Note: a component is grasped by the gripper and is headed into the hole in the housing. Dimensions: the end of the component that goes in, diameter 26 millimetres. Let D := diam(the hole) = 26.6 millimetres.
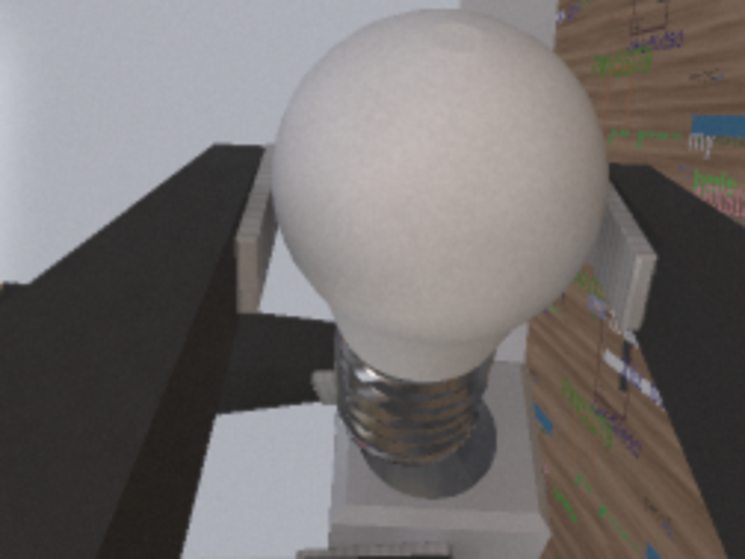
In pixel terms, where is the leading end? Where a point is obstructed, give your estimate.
(406, 401)

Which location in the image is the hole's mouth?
(427, 430)

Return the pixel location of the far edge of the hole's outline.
(438, 371)

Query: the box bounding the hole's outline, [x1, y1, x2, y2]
[357, 369, 497, 499]

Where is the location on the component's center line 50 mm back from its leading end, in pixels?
(435, 197)

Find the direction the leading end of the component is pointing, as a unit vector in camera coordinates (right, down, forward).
[-0.06, 0.73, 0.68]

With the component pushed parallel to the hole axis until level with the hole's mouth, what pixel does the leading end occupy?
(400, 434)

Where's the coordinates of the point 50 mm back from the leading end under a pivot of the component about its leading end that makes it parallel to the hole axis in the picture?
(444, 200)

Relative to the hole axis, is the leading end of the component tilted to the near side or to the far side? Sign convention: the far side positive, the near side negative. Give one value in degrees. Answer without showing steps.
-0.3

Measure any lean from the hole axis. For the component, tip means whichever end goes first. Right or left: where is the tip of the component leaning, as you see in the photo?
right

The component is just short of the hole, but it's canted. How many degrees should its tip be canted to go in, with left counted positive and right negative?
+1.5°

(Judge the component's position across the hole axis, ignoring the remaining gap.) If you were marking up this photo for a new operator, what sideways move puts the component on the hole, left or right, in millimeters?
Right, 4.7 mm

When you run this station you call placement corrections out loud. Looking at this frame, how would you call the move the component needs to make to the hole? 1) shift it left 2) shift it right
2
